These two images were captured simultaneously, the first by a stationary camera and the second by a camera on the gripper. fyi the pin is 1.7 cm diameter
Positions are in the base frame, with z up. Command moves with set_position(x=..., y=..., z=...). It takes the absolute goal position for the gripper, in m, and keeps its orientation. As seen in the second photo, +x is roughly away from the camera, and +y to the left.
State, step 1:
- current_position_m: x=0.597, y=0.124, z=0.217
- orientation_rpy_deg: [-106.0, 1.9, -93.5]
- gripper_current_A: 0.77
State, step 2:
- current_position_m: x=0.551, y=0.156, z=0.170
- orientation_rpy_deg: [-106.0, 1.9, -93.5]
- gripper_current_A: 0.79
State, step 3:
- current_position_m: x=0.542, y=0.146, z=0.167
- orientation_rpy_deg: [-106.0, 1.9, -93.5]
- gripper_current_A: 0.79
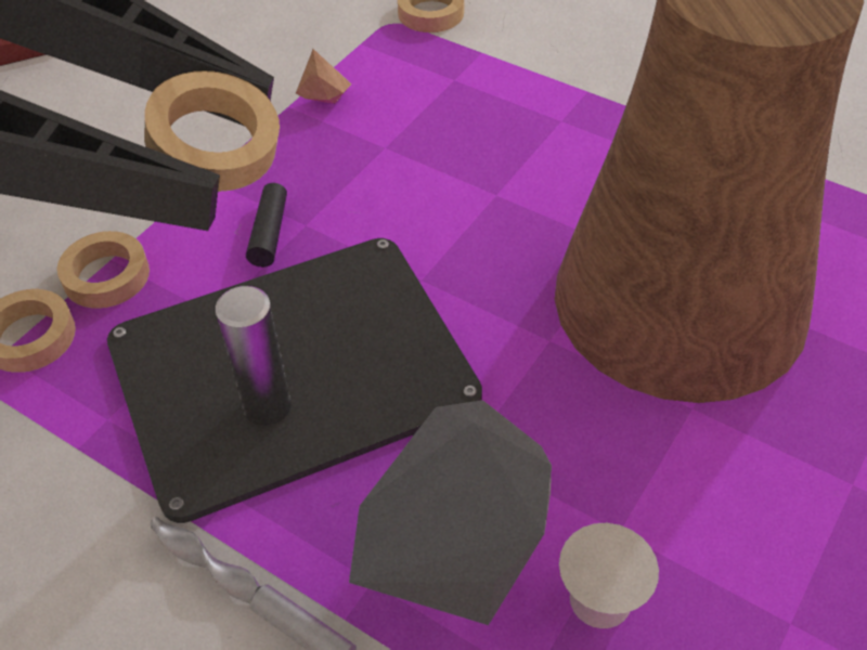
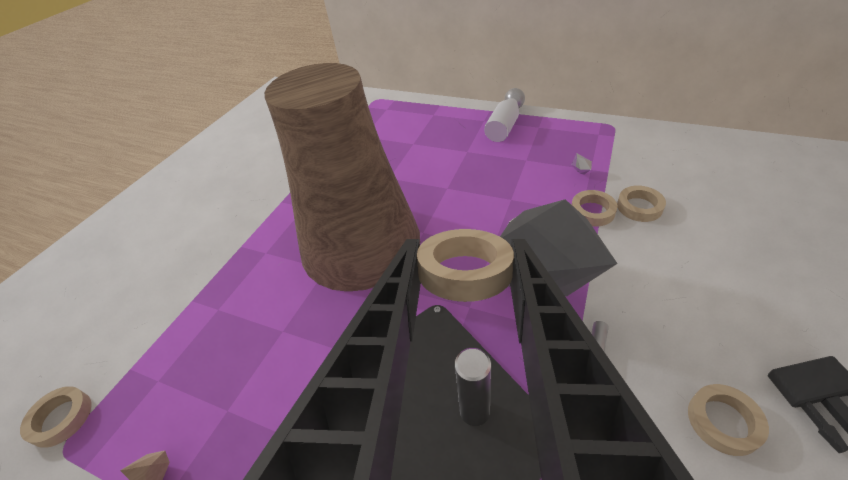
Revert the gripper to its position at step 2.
set_position(x=0.551, y=0.156, z=0.170)
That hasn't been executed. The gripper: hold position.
set_position(x=0.542, y=0.146, z=0.167)
